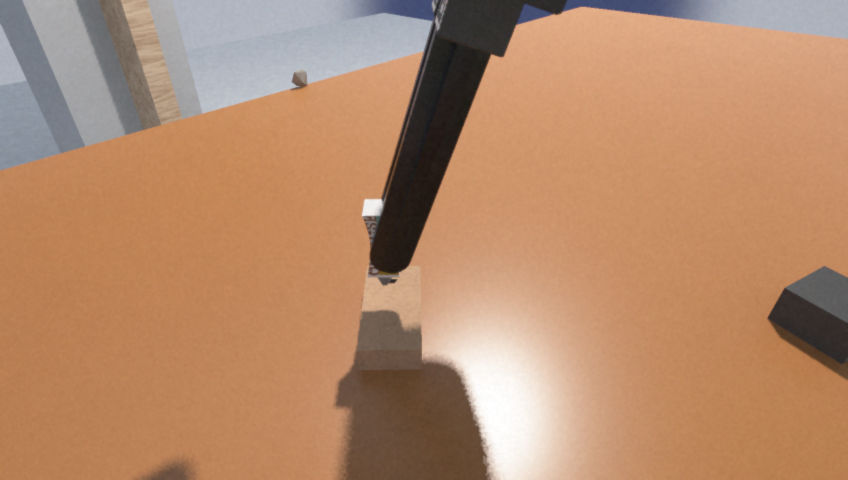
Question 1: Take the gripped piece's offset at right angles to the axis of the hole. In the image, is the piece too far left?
Yes

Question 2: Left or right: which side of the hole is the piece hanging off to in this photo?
left

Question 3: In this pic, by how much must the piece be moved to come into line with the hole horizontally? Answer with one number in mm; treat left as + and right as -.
-2.0 mm

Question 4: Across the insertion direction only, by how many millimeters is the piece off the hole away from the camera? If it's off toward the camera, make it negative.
-12.9 mm
